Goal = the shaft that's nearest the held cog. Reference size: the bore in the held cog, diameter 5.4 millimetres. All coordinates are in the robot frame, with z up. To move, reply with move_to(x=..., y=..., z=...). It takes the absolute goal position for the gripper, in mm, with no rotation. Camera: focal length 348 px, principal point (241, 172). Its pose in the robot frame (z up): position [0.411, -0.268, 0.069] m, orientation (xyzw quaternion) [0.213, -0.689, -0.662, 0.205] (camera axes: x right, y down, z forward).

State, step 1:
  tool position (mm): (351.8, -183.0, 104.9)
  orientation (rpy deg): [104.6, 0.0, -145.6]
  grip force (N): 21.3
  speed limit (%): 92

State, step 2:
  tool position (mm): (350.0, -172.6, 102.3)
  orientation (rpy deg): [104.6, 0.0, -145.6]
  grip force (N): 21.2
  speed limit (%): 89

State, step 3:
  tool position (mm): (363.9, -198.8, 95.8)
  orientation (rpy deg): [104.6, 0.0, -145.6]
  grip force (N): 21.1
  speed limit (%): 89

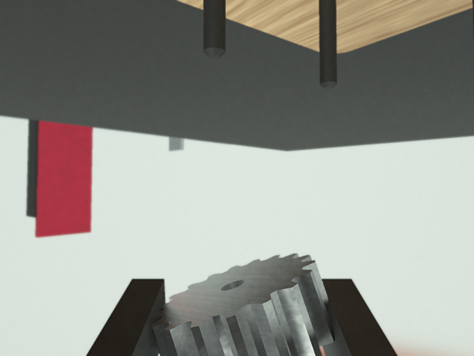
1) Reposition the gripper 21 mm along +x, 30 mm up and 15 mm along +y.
move_to(x=384.9, y=-183.8, z=125.8)

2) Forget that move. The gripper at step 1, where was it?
(351.8, -183.0, 104.9)
